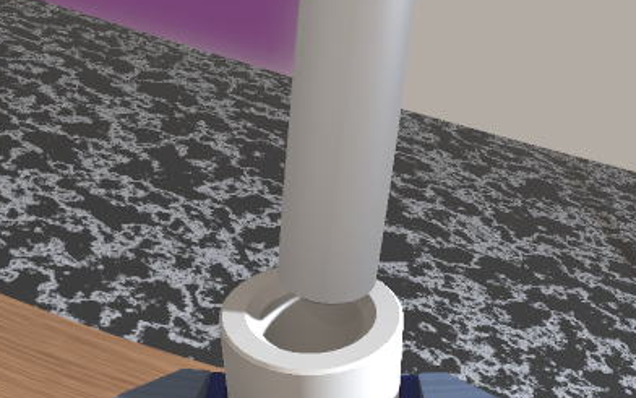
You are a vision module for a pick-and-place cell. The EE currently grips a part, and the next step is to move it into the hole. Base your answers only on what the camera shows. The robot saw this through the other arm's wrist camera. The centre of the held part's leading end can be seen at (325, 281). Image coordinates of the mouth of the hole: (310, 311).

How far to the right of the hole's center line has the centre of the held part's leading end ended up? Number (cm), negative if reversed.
0.18

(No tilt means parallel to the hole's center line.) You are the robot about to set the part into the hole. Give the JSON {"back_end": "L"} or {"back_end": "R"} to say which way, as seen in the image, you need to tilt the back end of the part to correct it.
{"back_end": "L"}

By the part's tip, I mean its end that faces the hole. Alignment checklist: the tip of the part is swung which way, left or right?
left

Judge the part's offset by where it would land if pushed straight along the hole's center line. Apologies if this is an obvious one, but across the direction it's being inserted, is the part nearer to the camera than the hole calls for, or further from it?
further

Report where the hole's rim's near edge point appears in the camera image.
(311, 345)

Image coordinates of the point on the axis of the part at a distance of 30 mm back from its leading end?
(352, 43)

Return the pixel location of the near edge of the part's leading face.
(326, 305)

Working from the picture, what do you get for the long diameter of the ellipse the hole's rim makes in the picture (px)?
106 px

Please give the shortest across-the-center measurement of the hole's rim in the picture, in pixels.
63 px

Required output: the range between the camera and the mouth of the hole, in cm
8.6 cm

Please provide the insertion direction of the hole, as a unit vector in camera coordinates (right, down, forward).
[0.00, 0.97, 0.25]

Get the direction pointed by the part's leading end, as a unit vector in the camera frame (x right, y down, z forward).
[-0.10, 0.96, 0.25]

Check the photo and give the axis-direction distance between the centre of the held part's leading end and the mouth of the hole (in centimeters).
0.11 cm

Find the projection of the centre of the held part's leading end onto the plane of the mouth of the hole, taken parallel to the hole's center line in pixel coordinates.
(326, 288)
